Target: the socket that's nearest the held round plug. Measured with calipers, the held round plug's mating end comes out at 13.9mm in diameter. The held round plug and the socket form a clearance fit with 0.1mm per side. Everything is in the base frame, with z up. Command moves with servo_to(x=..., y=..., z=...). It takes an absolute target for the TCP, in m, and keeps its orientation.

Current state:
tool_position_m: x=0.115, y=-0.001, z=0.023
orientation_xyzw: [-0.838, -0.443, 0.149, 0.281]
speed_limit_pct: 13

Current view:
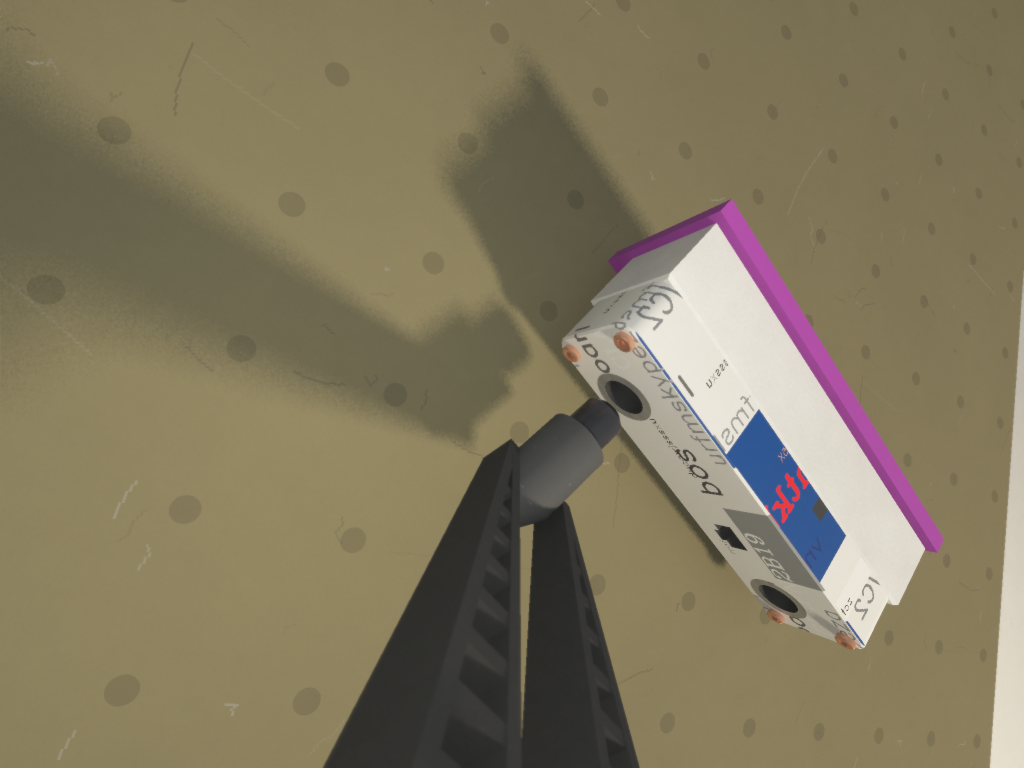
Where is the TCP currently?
x=0.115, y=-0.001, z=0.023
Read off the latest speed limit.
13%
